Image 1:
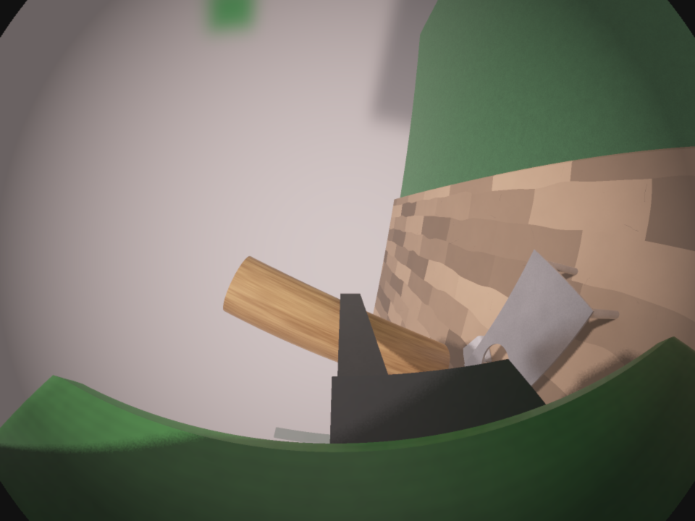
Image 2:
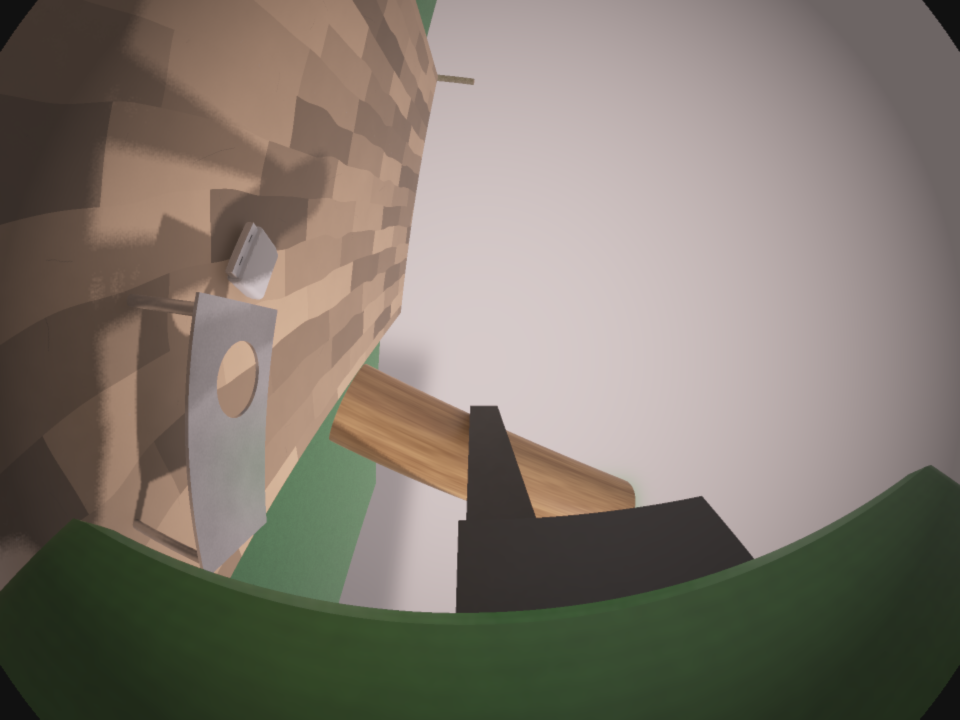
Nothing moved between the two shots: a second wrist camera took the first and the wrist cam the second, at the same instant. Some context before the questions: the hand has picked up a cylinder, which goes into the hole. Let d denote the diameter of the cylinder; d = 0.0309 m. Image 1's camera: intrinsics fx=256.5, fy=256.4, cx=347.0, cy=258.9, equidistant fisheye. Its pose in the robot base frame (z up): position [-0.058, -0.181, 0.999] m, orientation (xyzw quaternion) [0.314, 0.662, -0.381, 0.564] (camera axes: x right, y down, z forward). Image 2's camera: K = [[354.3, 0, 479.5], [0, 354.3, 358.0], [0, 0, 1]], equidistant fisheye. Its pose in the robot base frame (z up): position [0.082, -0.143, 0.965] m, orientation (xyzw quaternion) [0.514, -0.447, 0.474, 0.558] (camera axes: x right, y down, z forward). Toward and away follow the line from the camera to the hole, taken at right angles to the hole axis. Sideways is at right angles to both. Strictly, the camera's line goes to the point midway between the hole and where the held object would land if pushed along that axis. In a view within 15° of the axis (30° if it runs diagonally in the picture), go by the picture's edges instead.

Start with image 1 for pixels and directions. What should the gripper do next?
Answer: Tilt the cylinder's rear end 14° down in the image and 11° away from the camera, pivoting on its tip. Then push it straight in.
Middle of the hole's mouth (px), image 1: [494, 366]
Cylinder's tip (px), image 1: [432, 366]
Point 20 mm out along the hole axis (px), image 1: [470, 366]
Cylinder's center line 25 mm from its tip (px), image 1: [398, 354]
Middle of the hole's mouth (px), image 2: [239, 379]
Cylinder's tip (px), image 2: [348, 402]
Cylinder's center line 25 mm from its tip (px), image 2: [409, 431]
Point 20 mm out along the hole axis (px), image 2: [280, 388]
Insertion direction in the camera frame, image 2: [-0.99, -0.15, -0.07]
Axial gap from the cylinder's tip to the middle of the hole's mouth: 48.2 mm
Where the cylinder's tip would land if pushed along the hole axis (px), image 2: [239, 379]
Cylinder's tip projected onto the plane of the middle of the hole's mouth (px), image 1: [494, 366]
